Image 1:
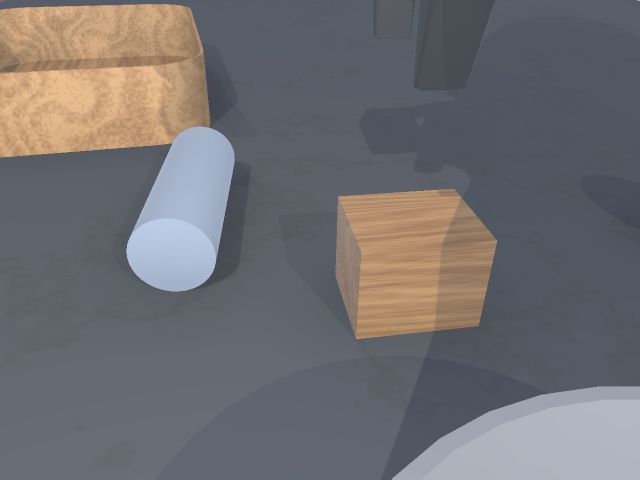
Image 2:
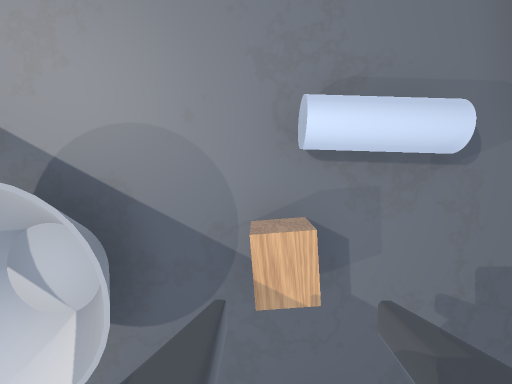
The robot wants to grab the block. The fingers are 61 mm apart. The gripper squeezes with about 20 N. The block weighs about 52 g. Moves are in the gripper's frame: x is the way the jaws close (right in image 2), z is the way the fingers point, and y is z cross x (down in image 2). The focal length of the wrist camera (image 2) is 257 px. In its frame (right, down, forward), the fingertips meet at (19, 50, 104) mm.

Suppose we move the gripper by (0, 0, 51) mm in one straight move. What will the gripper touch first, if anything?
Nothing
